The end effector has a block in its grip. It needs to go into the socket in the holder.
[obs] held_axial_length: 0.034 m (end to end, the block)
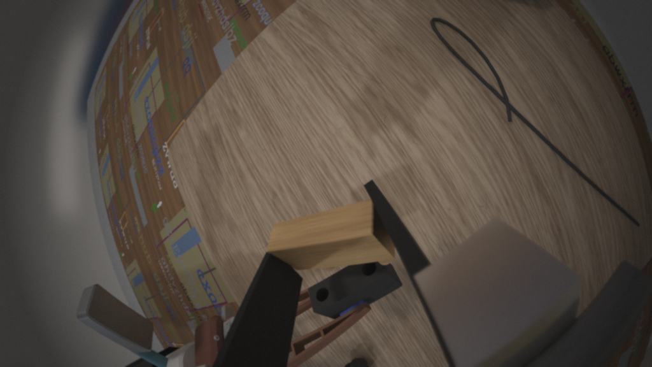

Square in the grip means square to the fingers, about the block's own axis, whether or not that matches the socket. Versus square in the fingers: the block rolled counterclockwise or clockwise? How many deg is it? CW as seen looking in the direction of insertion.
26° clockwise
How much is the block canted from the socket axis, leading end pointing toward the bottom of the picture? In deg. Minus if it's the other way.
0
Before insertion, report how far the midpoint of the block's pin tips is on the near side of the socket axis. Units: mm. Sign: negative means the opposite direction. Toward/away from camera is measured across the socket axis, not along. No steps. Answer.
+6.6
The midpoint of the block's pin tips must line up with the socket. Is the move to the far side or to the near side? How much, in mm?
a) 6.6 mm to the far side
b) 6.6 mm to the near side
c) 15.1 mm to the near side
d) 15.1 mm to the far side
a
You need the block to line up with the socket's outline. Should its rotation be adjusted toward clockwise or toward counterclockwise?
It should be adjusted toward counterclockwise.
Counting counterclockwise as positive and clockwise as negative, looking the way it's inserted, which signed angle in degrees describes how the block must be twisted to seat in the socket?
26°
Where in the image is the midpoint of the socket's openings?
x=344, y=282
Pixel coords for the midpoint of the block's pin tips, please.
x=356, y=262
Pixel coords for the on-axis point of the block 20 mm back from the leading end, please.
x=333, y=244
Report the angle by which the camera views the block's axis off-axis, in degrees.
35
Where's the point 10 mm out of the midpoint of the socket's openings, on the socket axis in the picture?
x=334, y=276
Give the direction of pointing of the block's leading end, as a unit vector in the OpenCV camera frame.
[0.54, 0.59, 0.59]
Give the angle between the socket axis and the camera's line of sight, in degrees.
35
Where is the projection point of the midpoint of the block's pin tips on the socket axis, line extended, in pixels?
x=333, y=275
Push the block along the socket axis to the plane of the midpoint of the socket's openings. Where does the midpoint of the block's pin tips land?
x=366, y=270
